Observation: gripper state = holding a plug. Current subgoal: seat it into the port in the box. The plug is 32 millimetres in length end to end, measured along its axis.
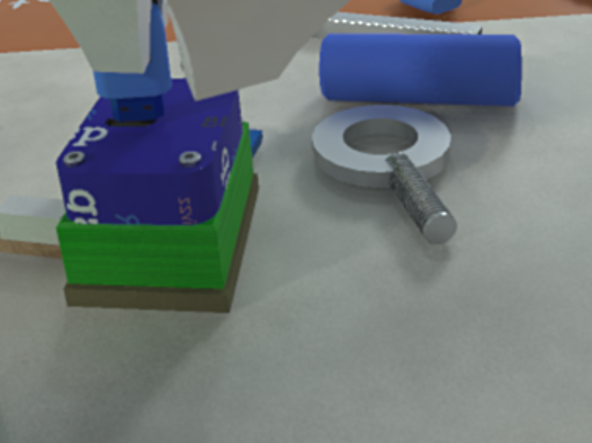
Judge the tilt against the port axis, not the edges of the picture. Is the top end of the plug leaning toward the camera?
Yes
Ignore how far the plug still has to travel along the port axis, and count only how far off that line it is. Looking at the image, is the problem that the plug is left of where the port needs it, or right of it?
It's right of it.
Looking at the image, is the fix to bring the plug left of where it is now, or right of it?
The fix is to bring it left.
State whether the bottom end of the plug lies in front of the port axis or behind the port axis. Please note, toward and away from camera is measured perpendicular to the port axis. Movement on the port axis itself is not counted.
In front
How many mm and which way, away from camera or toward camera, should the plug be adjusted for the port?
2.0 mm away from the camera.
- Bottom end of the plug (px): (138, 116)
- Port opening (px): (130, 122)
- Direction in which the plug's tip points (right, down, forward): [0.08, 0.87, 0.49]
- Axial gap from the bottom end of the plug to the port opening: 2.3 mm
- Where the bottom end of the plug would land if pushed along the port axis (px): (139, 123)
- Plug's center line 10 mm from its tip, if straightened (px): (133, 83)
